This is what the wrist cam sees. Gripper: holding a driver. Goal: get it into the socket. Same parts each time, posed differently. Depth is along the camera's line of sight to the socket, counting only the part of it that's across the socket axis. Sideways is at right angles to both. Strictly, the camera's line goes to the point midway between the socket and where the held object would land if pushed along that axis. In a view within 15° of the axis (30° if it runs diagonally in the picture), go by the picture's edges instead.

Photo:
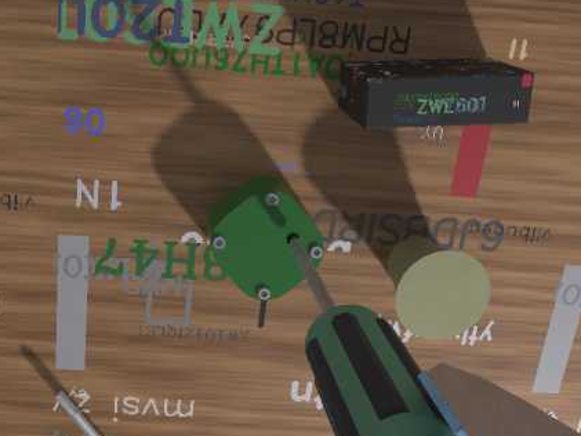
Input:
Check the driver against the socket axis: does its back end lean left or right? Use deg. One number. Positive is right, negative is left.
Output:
0
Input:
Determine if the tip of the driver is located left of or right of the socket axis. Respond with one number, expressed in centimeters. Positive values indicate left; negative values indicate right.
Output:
0.0
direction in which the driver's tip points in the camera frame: [-0.04, -0.41, 0.91]
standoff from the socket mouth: 0.5 cm

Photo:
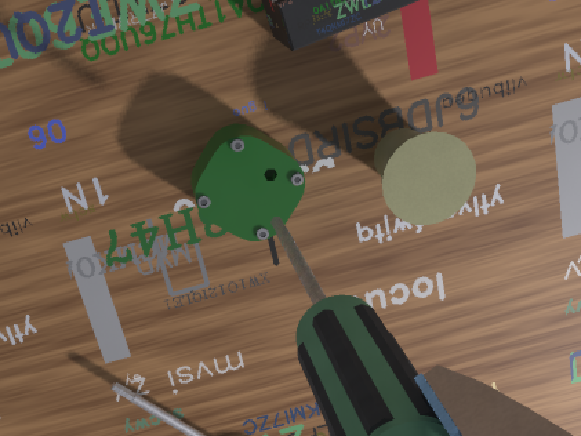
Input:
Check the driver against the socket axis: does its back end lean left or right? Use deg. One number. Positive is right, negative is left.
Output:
1
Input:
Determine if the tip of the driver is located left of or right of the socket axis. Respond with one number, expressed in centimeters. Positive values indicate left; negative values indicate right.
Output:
0.6
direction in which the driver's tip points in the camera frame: [-0.09, -0.46, 0.88]
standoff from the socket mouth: 2.3 cm
